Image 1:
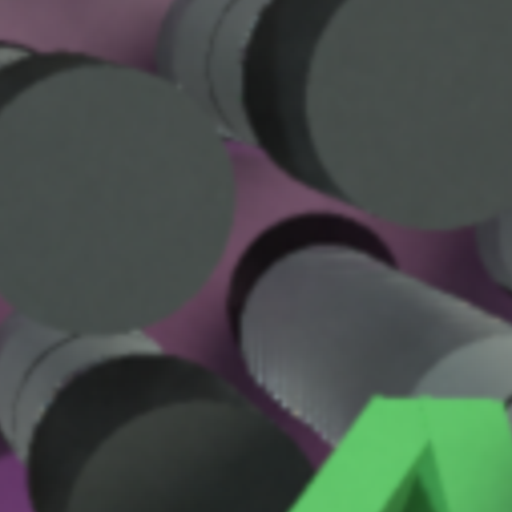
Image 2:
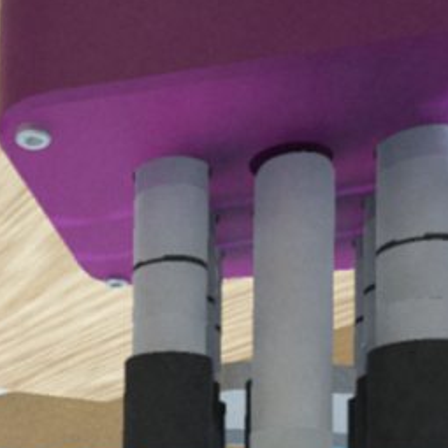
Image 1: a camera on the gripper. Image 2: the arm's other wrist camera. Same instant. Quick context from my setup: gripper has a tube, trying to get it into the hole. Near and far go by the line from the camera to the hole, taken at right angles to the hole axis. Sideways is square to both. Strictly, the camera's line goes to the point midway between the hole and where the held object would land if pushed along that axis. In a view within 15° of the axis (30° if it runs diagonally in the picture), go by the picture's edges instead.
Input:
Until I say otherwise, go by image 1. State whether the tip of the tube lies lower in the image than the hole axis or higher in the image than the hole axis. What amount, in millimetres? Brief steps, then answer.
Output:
Leading end at (319, 326), hole at (315, 300)
Gap along the axis ≈ 1.5 mm
Pushed straight in, it lands at (312, 322)
Its miss has a component of 20.1 px toward the bottom of the picture
Scale that way ≈ 18.7 px/mm
Offset = 20.1 / 18.7 = 1.1 mm
Answer: lower, 1.1 mm
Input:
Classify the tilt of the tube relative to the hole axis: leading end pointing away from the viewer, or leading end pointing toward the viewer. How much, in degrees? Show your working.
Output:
Leading end at (319, 326)
10 mm back along its center line: (368, 357)
If it were straight, that would be at (368, 357)
The difference has a component of 0.0 px toward the viewer
At about 19.52 px/mm, that's 0.0 / 19.52 = 0.0 mm
Its rear end leans asin(0.0 / 10) = 0° that way
Answer: 0°
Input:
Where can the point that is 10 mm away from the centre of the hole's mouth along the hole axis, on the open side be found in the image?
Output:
(363, 328)
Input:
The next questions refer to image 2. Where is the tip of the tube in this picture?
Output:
(294, 169)
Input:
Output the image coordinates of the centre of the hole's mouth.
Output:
(290, 162)
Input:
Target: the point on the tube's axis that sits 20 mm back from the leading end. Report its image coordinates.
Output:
(292, 337)
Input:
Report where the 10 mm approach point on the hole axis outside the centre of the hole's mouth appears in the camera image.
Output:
(289, 244)
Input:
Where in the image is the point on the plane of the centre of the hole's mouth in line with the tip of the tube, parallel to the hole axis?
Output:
(294, 156)
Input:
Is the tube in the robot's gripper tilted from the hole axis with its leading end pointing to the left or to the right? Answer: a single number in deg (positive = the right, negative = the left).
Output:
0
